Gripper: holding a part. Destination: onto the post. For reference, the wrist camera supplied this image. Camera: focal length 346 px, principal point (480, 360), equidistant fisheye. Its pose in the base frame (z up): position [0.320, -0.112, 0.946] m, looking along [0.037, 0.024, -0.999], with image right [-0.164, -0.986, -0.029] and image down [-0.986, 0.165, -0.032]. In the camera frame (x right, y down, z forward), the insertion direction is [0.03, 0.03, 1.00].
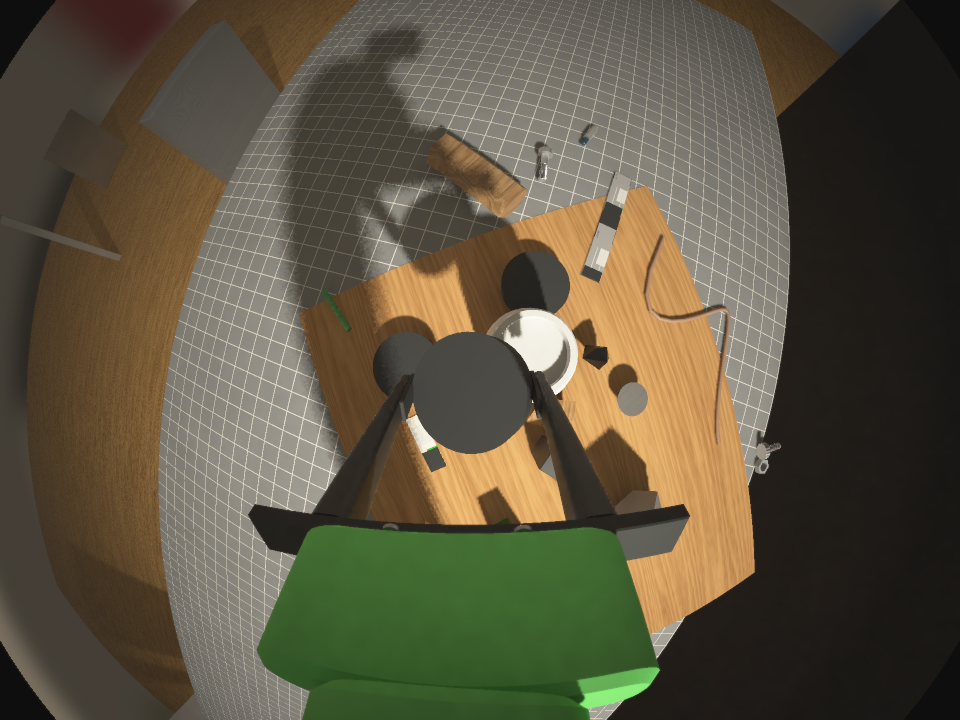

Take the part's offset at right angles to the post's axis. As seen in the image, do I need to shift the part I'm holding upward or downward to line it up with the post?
upward
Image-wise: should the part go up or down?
Up
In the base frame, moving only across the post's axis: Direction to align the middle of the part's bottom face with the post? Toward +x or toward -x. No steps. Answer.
+x
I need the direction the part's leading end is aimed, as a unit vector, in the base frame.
[-0.02, -0.29, -0.96]
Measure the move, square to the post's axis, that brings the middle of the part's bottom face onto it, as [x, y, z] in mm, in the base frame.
[15.4, -36.0, 0.0]
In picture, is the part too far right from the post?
No
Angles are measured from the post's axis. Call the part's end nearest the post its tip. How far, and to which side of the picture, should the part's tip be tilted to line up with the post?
17° to the left
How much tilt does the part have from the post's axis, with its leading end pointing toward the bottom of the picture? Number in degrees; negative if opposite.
-1
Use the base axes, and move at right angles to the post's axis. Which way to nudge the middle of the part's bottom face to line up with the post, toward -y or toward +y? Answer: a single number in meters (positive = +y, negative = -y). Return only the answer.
-0.0360
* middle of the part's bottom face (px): (477, 391)
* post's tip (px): (534, 353)
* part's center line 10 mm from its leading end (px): (471, 392)
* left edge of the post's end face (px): (490, 353)
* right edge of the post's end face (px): (576, 353)
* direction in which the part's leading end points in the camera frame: [0.32, 0.00, 0.95]
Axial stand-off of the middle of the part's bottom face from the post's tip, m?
Can't tell exactly from nearly end-on: probably 0.0140 to 0.0360 m. A look from the side would settle it.
